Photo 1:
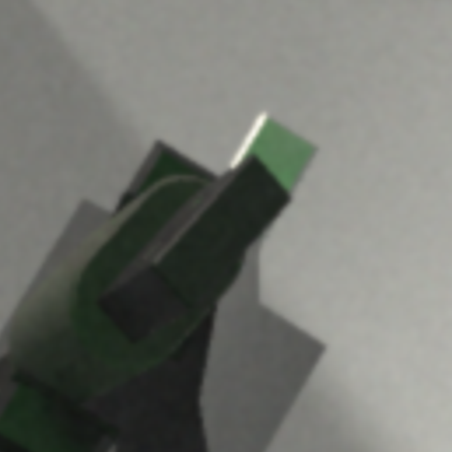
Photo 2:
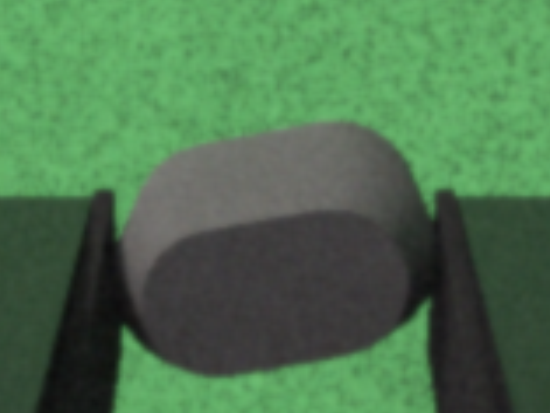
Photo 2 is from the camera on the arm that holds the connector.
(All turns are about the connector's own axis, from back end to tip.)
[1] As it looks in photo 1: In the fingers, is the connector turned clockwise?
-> Yes

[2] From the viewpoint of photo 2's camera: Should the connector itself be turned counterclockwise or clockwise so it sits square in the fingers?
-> Clockwise

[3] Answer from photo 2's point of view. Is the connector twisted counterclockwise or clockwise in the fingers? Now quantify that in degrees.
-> Counterclockwise, 11°

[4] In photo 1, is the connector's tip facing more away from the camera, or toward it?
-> Toward

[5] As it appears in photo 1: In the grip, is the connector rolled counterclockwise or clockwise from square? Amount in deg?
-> Clockwise, 11°
